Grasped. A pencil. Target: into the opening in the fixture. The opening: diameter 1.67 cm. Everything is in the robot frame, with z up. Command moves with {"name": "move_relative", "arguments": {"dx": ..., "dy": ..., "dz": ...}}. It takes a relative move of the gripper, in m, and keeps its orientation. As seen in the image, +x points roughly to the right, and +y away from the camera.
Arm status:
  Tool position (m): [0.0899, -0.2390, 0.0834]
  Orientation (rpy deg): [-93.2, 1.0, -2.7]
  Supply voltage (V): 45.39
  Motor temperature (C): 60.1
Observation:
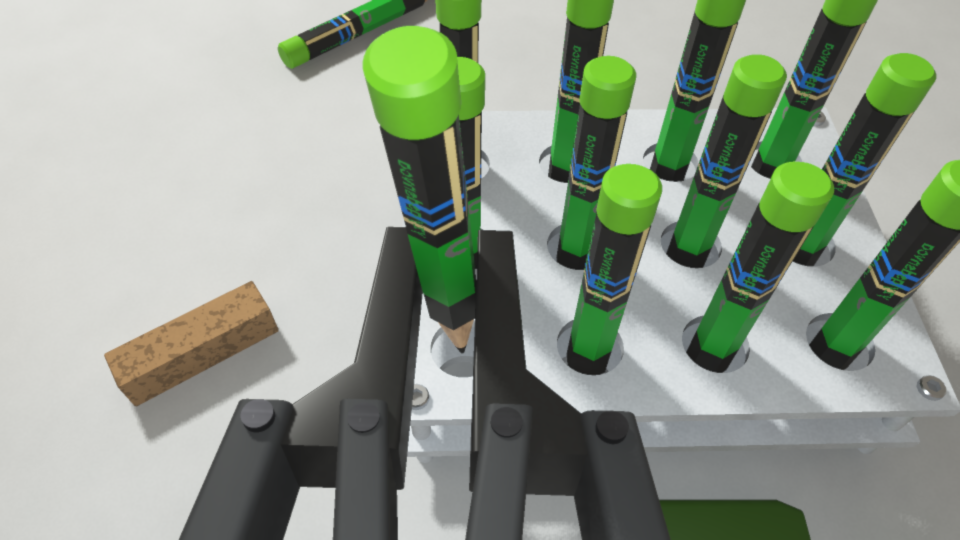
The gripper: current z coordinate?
0.0834 m

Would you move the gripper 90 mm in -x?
{"name": "move_relative", "arguments": {"dx": -0.0900, "dy": 0.0000, "dz": 0.0000}}

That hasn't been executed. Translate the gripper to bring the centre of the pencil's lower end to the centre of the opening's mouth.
{"name": "move_relative", "arguments": {"dx": 0.0003, "dy": 0.0067, "dz": -0.0099}}
